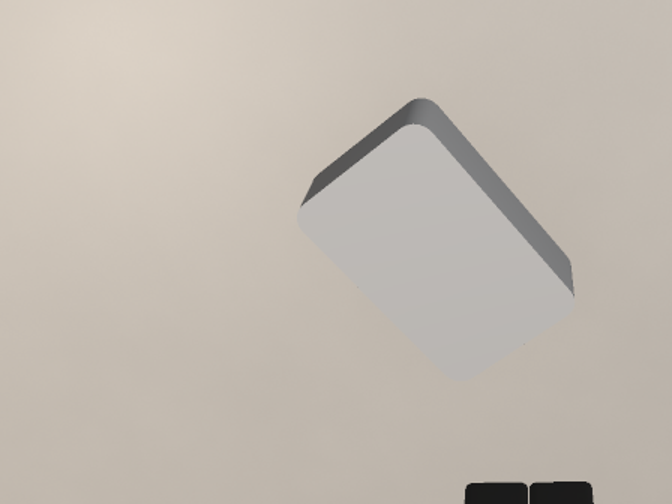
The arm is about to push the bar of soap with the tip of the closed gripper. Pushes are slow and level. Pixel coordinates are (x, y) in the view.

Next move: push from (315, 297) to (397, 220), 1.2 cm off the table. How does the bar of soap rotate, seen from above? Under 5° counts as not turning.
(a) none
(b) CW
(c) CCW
b
